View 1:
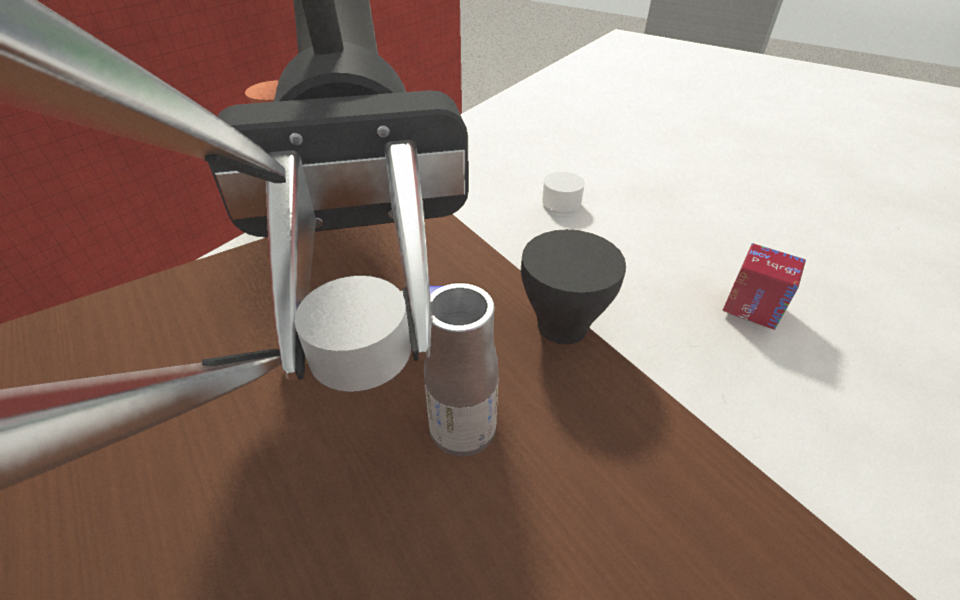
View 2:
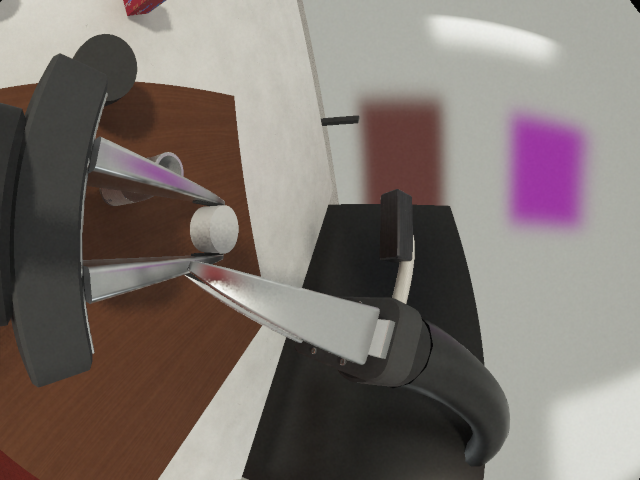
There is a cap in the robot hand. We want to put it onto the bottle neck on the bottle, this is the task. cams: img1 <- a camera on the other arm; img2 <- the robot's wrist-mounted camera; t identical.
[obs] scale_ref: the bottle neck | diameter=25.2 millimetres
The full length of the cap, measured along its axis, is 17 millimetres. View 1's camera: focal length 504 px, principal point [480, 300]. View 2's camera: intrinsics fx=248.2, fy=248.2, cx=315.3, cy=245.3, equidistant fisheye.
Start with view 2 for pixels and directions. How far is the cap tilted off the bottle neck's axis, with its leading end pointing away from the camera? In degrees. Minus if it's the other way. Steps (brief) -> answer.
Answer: Leading end at [205, 229]
10 mm back along its center line: [216, 229]
If it were straight, that would be at [216, 229]
The difference has a component of 0.0 px towards the camera
At about 1.0 px/mm, that's 0.0 / 1.0 = 0.0 mm
Its back end leans asin(0.0 / 10) = 0° that way
Final answer: 0
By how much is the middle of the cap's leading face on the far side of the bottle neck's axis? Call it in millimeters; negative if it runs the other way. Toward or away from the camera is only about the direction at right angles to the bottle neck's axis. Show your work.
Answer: View 2: leading end at [205, 229], bottle neck at [169, 171]
View 1: leading end at [360, 351], bottle neck at [459, 305]
Let g be the gap along the axis, d the offset away from view 2's camera, and s the offset downward in view 2
s ≈ 38.7 mm
In view 2 it looks 15.0 mm out along the axis: 0.66 g + 0.74 d - 0.14 s = 15.0
In view 1 it looks -12.7 mm out along the axis: 0.73 g - 0.63 d - 0.25 s = -12.7
Solving: g = 11.1 mm, d = 17.7 mm
Final answer: +17.7
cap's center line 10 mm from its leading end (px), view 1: [355, 327]
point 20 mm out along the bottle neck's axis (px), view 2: [192, 166]
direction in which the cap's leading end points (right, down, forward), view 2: [-0.96, -0.03, 0.28]
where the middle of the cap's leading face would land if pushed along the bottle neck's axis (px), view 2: [193, 229]
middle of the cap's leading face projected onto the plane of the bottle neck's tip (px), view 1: [366, 375]
